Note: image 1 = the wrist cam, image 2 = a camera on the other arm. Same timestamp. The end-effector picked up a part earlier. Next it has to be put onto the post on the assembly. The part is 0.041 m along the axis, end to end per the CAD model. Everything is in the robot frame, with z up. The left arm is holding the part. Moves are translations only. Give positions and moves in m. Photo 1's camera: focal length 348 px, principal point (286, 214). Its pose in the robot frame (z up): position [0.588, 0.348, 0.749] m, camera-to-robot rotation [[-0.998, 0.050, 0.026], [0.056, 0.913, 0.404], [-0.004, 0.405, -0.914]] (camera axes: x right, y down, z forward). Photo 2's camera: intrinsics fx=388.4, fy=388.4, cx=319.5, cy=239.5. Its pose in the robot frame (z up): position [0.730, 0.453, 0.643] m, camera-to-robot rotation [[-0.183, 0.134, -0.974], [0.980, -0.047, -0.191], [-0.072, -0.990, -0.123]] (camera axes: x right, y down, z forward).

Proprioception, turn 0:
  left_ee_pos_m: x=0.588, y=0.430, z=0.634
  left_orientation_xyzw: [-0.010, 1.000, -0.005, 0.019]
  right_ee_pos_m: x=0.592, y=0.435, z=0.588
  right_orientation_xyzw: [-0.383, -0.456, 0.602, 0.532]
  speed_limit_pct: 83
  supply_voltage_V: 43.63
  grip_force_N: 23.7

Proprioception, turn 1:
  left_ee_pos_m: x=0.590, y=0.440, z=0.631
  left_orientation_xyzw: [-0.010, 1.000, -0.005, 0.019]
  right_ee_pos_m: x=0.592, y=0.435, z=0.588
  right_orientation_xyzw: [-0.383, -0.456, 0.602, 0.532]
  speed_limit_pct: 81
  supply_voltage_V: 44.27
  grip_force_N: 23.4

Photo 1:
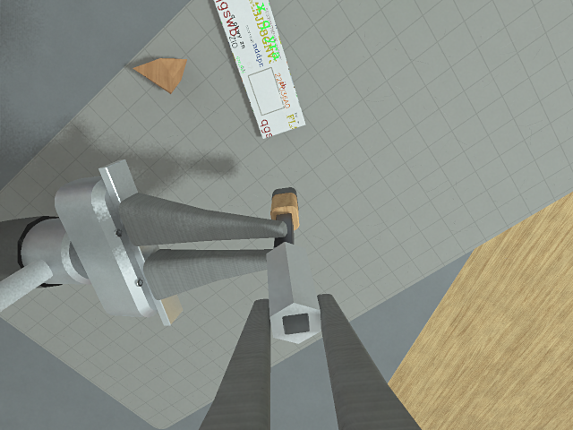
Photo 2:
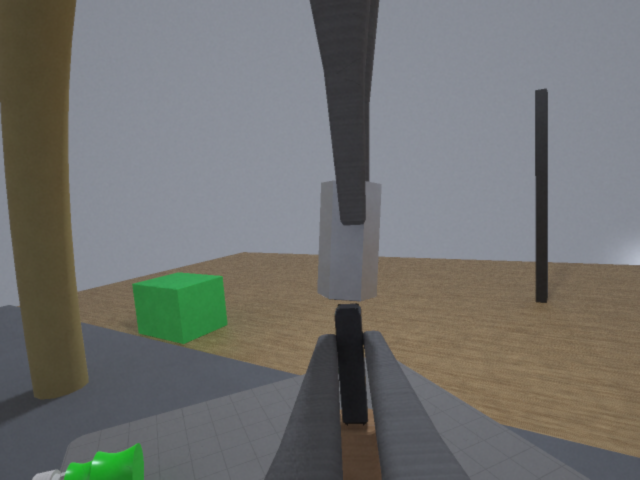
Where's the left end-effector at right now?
x=0.590, y=0.440, z=0.631

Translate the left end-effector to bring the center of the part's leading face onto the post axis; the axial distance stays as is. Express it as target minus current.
x=0.001, y=0.000, z=0.000
